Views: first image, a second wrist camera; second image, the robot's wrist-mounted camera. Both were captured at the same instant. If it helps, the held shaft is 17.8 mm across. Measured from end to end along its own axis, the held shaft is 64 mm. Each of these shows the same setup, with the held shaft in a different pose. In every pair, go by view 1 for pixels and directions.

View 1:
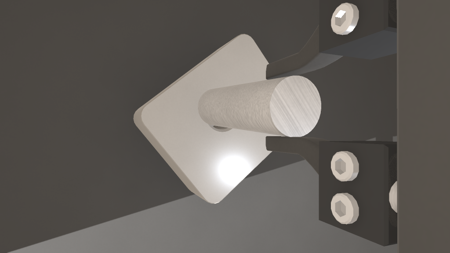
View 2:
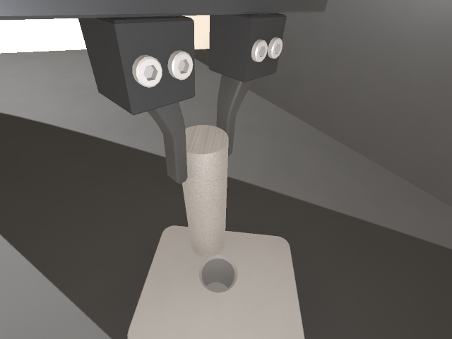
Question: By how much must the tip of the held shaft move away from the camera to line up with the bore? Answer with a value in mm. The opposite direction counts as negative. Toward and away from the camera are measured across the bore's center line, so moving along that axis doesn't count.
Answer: 10

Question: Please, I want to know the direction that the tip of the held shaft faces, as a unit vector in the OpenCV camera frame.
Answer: [-0.39, -0.06, 0.92]

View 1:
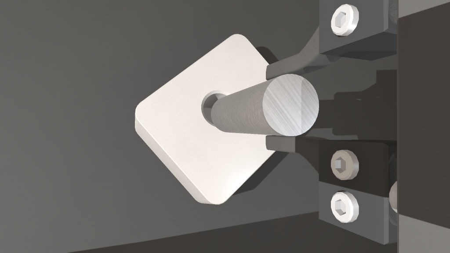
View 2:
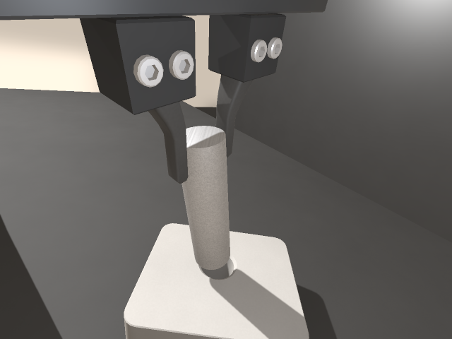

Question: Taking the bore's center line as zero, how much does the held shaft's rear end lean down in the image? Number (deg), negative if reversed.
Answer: 13

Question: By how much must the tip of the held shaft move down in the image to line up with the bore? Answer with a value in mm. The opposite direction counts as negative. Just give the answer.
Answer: -6

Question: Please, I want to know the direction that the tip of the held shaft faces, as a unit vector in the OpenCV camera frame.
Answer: [-0.27, 0.00, 0.96]

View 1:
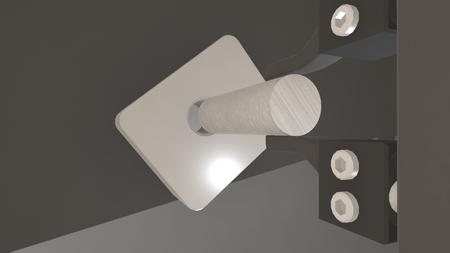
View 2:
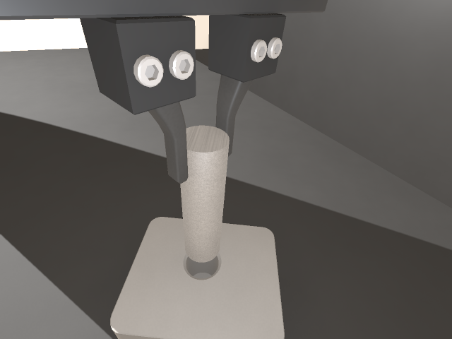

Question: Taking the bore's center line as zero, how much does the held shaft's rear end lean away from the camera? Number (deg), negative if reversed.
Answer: 0

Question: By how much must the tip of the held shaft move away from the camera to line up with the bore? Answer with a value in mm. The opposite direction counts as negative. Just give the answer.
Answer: 0

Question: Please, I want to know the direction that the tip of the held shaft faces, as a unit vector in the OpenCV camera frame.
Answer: [-0.39, 0.01, 0.92]

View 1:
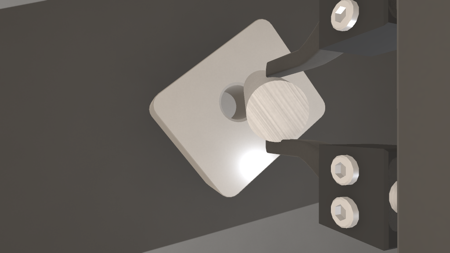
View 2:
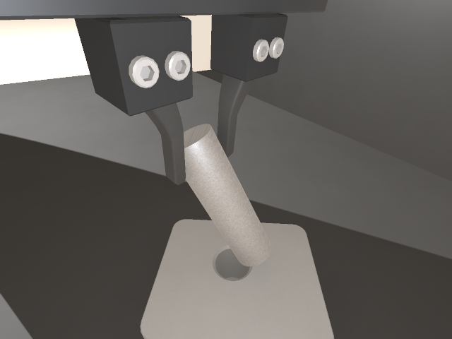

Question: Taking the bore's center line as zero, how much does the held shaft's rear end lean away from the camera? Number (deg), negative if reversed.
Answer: -23

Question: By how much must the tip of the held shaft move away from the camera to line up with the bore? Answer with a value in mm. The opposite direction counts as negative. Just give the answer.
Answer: -10

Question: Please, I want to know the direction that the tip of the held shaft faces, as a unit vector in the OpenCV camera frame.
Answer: [0.05, -0.23, 0.97]

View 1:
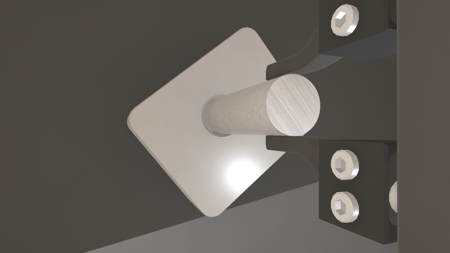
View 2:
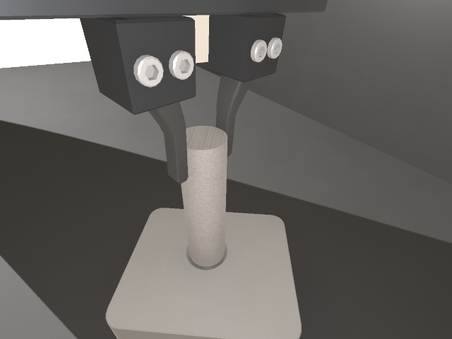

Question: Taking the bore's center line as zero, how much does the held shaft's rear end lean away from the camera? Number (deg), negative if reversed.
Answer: 0

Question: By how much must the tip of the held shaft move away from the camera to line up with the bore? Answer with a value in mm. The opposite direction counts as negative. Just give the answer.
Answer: 0

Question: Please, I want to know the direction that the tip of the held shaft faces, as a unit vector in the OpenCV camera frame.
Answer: [-0.33, 0.01, 0.94]
